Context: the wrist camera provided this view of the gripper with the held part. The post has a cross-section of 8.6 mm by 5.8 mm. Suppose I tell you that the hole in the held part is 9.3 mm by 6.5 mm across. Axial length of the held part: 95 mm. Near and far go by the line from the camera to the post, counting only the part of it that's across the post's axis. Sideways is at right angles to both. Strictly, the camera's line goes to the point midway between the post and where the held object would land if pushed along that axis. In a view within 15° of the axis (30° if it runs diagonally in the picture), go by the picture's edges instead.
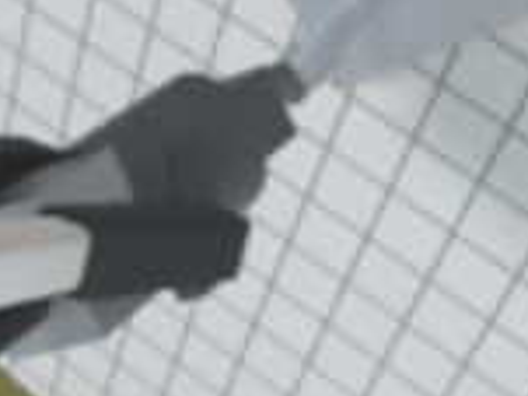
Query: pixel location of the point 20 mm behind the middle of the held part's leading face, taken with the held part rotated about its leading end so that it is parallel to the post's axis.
(204, 163)

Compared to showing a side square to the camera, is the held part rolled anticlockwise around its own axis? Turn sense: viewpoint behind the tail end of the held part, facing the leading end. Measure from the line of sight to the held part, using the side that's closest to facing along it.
No

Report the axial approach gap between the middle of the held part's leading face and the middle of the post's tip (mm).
7.8

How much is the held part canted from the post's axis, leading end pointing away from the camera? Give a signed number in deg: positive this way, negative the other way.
3

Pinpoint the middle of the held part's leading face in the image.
(259, 106)

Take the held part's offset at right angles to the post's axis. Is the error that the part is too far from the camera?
Yes

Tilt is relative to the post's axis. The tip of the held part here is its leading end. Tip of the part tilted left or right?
Right

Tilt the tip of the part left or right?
Left

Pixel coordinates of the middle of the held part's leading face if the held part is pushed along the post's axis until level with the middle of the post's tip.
(278, 86)

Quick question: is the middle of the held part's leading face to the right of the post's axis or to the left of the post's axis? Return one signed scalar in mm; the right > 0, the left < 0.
-0.7

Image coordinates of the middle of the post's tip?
(286, 83)

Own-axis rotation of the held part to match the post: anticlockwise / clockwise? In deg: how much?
3 degrees anticlockwise

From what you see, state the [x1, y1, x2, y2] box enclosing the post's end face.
[267, 61, 306, 105]

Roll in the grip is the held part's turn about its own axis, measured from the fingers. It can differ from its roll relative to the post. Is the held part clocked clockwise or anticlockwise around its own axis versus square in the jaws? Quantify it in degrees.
32 degrees anticlockwise

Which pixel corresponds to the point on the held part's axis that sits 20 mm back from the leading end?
(199, 151)

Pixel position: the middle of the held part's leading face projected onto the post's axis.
(267, 104)
